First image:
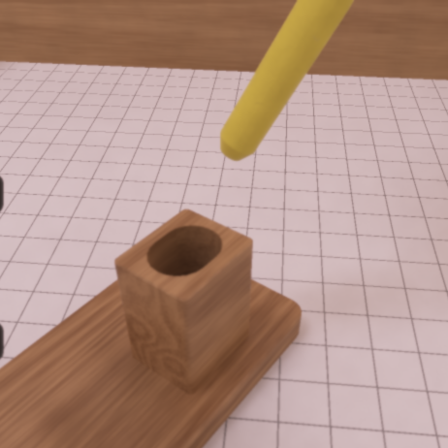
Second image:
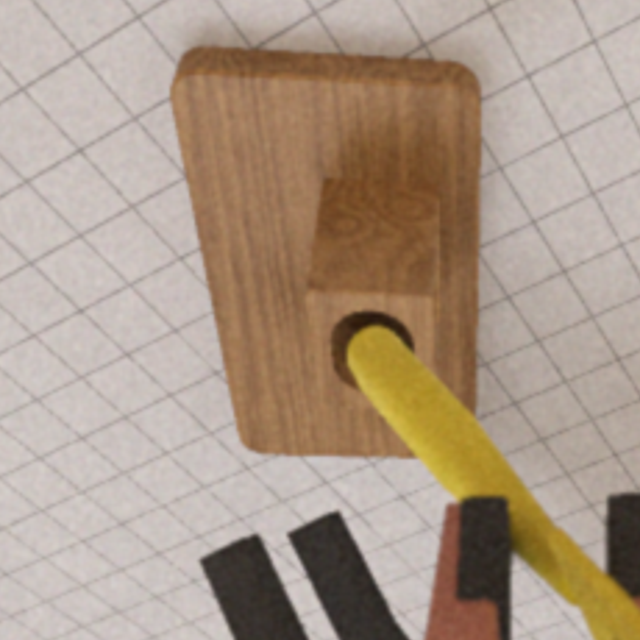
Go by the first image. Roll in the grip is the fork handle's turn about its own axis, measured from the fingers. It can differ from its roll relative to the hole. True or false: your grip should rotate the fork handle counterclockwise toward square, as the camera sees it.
False
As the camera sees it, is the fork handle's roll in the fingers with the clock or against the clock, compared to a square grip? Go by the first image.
against the clock
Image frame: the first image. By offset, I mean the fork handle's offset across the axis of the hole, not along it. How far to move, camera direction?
11.6 mm toward the camera.
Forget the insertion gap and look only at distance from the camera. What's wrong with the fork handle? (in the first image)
Too far from the camera.
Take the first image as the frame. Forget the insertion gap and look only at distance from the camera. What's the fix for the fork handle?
Move it toward the camera.
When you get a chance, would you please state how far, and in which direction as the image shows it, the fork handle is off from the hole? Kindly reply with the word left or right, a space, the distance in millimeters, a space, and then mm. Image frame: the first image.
right 12.2 mm
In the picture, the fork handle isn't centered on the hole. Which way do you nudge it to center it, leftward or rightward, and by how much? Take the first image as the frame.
Leftward, 12.2 mm
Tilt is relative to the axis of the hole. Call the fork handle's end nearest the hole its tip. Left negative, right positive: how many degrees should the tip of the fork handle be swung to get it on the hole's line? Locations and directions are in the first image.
28.8°
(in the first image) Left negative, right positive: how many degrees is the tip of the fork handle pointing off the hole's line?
-28.8°
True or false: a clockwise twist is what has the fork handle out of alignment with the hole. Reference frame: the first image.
False
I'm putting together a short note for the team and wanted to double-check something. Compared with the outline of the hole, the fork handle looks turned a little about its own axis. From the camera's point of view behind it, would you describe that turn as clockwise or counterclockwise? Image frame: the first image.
Counterclockwise
